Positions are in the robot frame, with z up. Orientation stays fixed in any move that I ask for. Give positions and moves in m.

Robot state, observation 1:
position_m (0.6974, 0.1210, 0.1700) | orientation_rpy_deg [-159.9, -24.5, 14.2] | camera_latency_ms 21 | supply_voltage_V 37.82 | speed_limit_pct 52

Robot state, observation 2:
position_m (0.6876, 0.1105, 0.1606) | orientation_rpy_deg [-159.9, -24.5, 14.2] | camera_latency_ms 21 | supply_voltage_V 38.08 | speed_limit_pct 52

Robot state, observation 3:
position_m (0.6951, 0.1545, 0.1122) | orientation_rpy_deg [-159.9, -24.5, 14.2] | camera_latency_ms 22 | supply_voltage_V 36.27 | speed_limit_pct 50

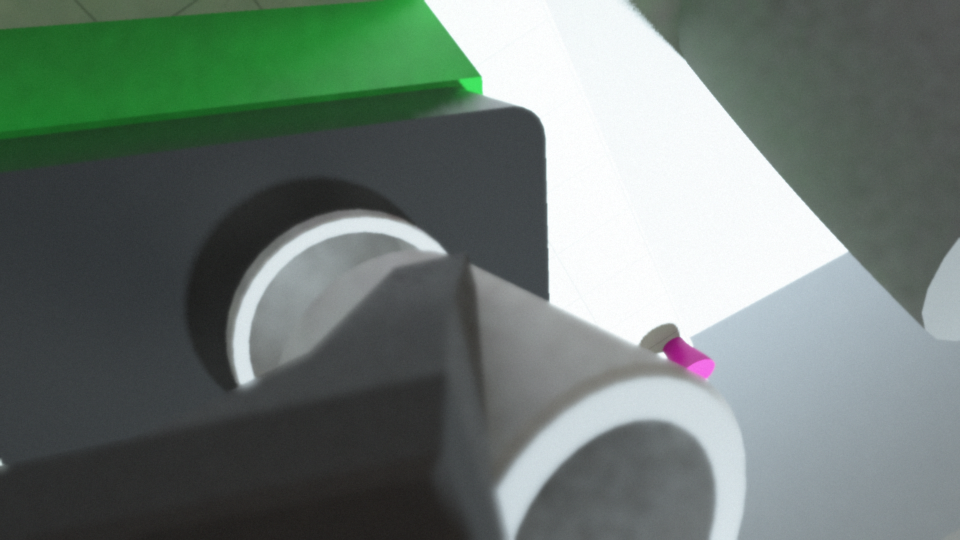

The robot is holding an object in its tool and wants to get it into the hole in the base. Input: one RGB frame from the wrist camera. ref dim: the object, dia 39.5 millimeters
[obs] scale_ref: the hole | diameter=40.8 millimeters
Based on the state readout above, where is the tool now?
(0.6951, 0.1545, 0.1122)

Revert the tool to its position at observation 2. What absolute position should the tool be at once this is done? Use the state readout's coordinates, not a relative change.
(0.6876, 0.1105, 0.1606)

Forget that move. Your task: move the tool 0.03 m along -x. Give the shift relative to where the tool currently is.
(-0.0300, 0.0000, 0.0000)
